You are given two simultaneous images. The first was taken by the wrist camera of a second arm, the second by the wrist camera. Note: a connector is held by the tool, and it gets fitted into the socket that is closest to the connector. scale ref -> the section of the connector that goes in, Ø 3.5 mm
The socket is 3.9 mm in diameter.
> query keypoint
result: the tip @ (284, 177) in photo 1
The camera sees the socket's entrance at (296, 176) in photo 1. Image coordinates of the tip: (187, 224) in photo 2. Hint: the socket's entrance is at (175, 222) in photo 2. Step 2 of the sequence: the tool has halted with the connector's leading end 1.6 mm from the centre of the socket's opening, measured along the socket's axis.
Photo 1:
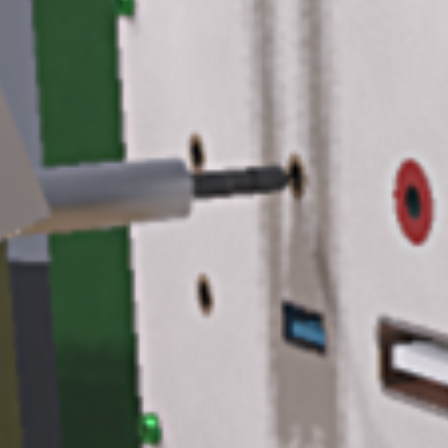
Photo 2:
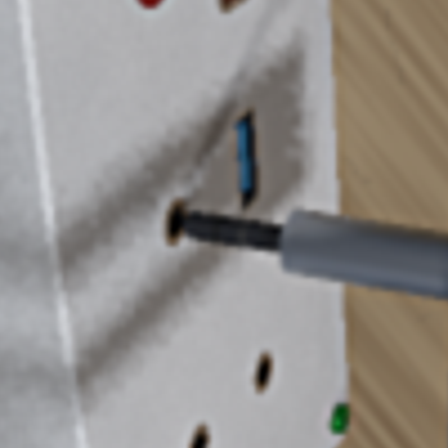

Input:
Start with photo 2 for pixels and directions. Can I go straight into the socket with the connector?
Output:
Yes. It's lined up and straight, so guide it straight in.
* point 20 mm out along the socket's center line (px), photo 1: (147, 190)
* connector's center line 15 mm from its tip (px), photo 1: (173, 188)
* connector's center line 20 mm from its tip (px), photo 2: (340, 249)
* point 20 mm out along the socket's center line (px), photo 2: (327, 246)
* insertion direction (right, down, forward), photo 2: [-0.95, -0.15, 0.28]
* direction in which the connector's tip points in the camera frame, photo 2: [-0.95, -0.15, 0.28]
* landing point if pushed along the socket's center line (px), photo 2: (175, 222)
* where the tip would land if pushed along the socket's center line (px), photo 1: (296, 176)
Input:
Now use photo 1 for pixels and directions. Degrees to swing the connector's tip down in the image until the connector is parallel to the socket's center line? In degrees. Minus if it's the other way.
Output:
0
